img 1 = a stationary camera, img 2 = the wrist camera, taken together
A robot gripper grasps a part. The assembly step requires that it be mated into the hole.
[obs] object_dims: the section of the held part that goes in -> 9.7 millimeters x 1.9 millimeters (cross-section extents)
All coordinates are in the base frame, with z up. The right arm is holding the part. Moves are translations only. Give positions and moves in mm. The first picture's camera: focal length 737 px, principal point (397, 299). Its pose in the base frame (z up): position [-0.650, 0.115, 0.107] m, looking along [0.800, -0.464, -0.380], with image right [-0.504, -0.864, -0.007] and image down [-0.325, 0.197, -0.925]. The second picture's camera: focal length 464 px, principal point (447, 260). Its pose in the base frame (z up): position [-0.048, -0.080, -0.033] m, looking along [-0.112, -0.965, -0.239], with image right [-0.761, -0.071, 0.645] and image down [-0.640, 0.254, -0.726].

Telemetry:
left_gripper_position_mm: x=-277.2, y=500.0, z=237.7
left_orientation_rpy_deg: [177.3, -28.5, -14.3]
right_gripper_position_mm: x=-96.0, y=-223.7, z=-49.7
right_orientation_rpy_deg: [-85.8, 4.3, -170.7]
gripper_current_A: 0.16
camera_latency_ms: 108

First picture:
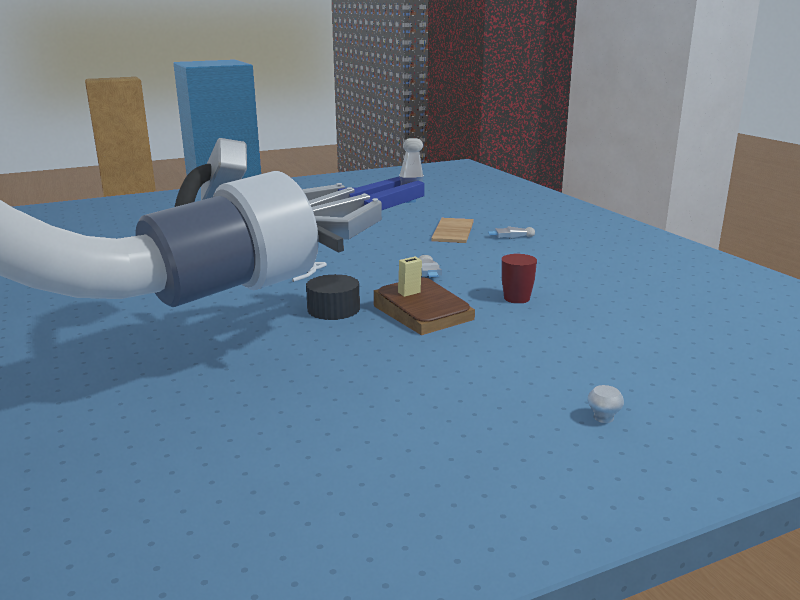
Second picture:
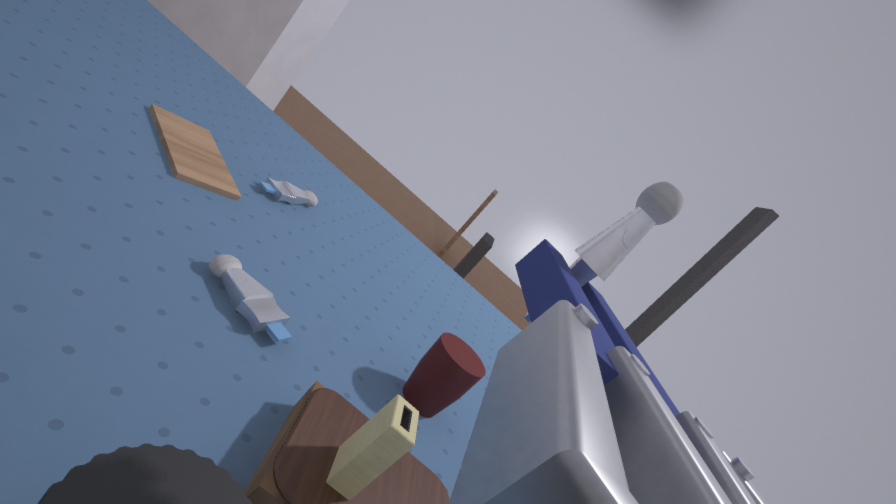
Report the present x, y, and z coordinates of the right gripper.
x=-96.0, y=-223.7, z=-49.7

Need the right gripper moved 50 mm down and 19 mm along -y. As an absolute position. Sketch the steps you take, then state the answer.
Now at x=-96.0, y=-223.7, z=-49.7
Move by x=0.0, y=-19.0, z=-50.0
x: -96.0 + 0.0 = -96.0
y: -223.7 - 19.0 = -242.7
z: -49.7 - 50.0 = -99.7
So: x=-96.0, y=-242.7, z=-99.7

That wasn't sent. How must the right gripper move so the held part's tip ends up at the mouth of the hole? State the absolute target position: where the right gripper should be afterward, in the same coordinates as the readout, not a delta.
x=-91.4, y=-226.9, z=-106.7
